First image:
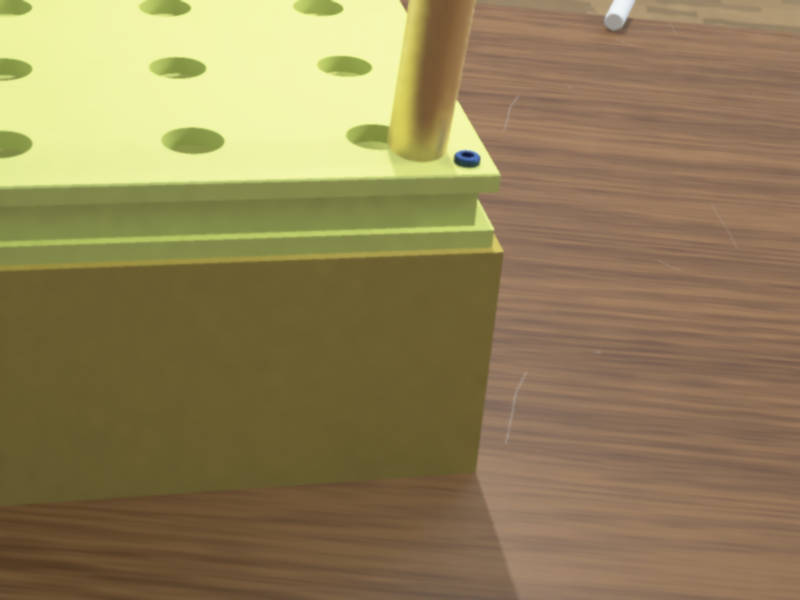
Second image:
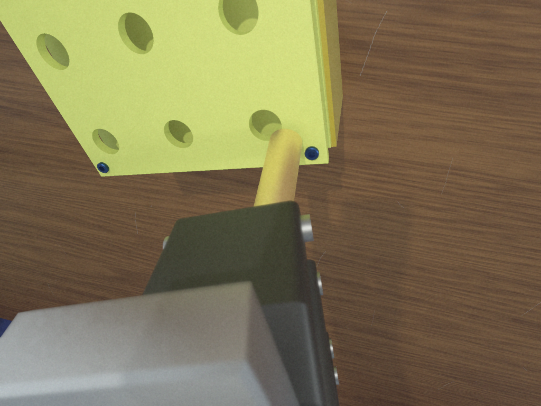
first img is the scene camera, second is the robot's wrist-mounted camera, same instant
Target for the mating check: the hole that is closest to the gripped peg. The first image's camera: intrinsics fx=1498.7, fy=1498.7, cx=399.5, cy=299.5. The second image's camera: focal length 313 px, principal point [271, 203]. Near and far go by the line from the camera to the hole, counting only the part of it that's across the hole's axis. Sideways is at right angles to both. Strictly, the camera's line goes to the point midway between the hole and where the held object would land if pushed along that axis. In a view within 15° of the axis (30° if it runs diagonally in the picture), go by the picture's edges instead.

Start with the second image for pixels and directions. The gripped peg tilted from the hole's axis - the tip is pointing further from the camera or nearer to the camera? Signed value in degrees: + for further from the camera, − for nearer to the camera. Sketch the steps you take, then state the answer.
If it were straight, the gripped peg would be seen about 31° from end-on
It's seen about 42° from end-on
Its back end leans 42 - 31 = 11° further from the camera, so its tip points nearer to the camera
Answer: -11
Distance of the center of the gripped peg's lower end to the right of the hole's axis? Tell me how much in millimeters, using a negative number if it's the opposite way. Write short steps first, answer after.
Tip at [285, 141], hole at [265, 125]
Gap along the axis ≈ 1.4 mm
Pushed straight in, it lands at [286, 139]
Its miss has a component of 25.3 px to the right
Scale that way ≈ 2.72 px/mm
Offset = 25.3 / 2.72 = 9.3 mm
Answer: 9.3
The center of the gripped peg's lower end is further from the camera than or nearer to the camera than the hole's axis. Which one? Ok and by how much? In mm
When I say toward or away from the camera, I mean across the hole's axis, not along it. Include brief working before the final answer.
The second image: tip at [285, 141], hole at [265, 125]
The first image: tip at [417, 143], hole at [376, 136]
Let g be the gap along the axis, d the offset away from the second image's camera, and s the offset to the right in the second image
s ≈ 9.3 mm
In the second image it looks 1.4 mm out along the axis: 0.5 g + 0.86 d - 0.07 s = 1.4
In the first image it looks -0.7 mm out along the axis: 0.91 g - 0.39 d - 0.14 s = -0.7
Solving: g = 1.3 mm, d = 1.6 mm
Answer: 1.6 mm further
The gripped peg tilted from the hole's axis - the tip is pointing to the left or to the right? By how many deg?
7° left
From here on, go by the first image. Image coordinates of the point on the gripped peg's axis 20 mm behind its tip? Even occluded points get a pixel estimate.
[432, 59]
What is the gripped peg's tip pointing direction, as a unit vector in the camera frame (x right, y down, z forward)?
[-0.13, 0.73, 0.67]
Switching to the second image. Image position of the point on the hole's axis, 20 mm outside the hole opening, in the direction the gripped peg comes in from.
[250, 154]
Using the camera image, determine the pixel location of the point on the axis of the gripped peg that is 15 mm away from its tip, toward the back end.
[280, 171]
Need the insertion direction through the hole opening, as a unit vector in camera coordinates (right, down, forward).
[0.22, -0.64, 0.74]
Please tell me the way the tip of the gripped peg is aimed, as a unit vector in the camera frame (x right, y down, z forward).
[0.16, -0.79, 0.60]
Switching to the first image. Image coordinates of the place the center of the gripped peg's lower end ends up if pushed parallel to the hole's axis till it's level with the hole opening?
[416, 149]
